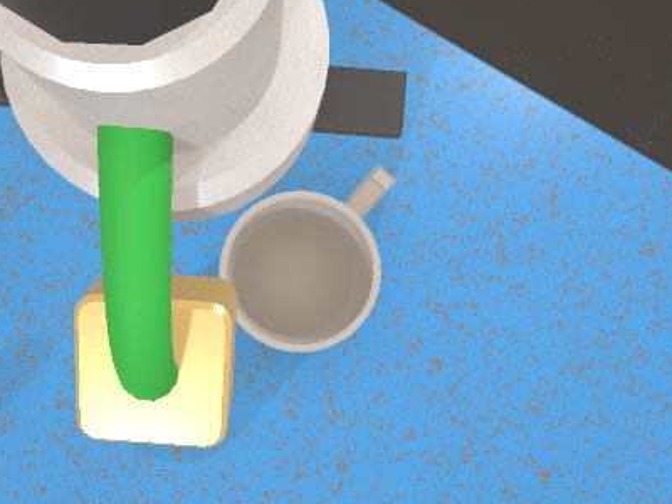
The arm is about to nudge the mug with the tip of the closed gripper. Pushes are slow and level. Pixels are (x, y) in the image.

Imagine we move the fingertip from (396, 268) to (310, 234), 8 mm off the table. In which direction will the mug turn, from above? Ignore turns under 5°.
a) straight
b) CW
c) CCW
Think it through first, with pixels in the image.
In the image, it goes mostly left.
The center of mass is at (303, 266).
The push's line passes above the center of mass.
Pushing left, above the center of mass, turns it counterclockwise.
Answer: c
